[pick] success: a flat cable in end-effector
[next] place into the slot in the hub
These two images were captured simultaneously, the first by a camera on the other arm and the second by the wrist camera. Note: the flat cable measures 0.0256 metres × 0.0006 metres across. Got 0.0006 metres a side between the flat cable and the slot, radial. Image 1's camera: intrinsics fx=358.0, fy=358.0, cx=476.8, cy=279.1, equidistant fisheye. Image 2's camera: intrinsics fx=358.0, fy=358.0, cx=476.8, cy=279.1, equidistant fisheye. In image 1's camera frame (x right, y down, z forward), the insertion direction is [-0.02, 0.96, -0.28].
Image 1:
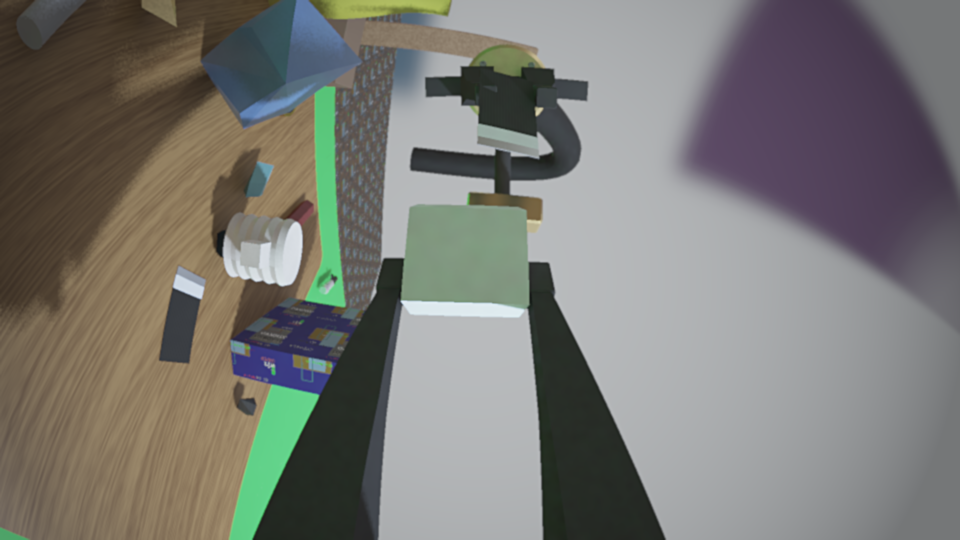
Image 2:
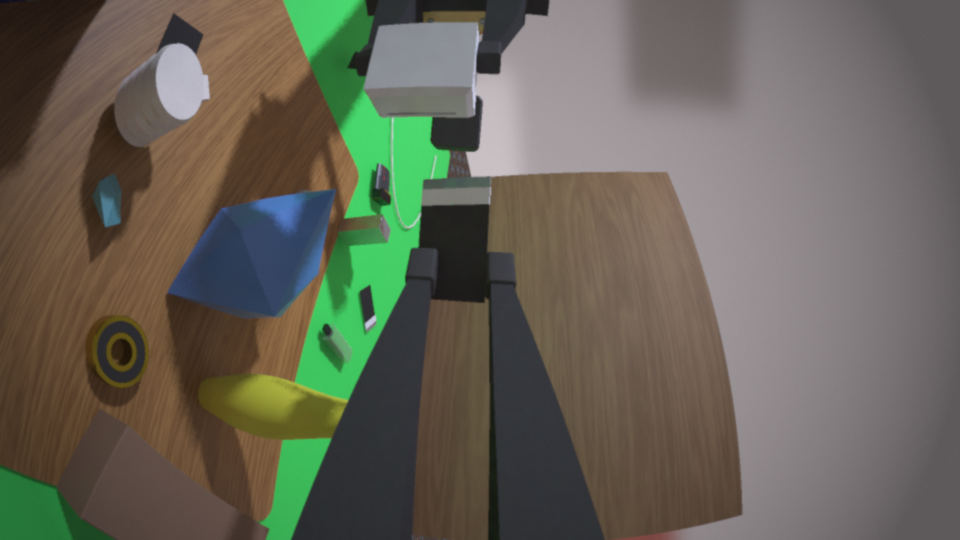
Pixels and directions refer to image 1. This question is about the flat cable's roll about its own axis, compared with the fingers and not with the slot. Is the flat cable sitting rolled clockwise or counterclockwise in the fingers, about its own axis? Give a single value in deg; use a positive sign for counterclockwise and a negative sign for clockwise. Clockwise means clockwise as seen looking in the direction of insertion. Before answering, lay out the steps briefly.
Across its tip, its midline runs from (478, 144) to (537, 157)
Square in the fingers, that would run from (477, 150) to (540, 152)
So it's rolled about 19° counterclockwise
Answer: 19
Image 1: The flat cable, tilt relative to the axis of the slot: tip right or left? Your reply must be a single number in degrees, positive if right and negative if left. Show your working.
Tip at (509, 151)
30 mm back along its center line: (507, 95)
If it were straight, that would be at (507, 97)
The difference has a component of 0.7 px right
At about 2.33 px/mm, that's 0.7 / 2.33 = 0.3 mm
Its back end leans asin(0.3 / 30) = 1° that way, so its tip points left
Answer: -1
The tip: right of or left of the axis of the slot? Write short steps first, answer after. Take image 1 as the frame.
Tip at (509, 151), slot at (465, 208)
Gap along the axis ≈ 26.8 mm
Pushed straight in, it lands at (510, 211)
Its miss has a component of 45.1 px right
Scale that way ≈ 2.87 px/mm
Offset = 45.1 / 2.87 = 15.7 mm
Answer: right
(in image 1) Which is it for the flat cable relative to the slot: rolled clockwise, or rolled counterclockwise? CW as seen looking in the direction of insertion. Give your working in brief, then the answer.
Across its tip, its midline runs from (478, 144) to (537, 157)
Matched to the slot, that would run from (477, 149) to (540, 153)
So it's rolled about 15° counterclockwise
Answer: counterclockwise
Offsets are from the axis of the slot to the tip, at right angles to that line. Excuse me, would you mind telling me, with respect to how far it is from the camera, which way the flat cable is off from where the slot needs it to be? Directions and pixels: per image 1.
Too far from the camera
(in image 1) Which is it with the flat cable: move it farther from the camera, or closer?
Move it closer to the camera, 2.2 mm.
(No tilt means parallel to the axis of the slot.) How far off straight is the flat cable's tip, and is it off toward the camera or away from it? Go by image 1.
2°, away from the camera
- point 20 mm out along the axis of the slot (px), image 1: (467, 161)
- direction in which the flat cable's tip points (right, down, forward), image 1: [-0.03, 0.97, -0.24]
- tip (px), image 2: (456, 177)
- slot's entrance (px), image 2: (420, 113)
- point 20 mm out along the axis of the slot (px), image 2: (415, 160)
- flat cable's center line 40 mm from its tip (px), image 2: (449, 290)
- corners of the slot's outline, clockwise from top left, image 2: (386, 113), (455, 113), (455, 115), (388, 115)
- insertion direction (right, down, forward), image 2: [0.06, -1.00, 0.05]
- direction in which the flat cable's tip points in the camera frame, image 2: [0.05, -1.00, 0.01]
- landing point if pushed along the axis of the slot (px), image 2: (461, 112)
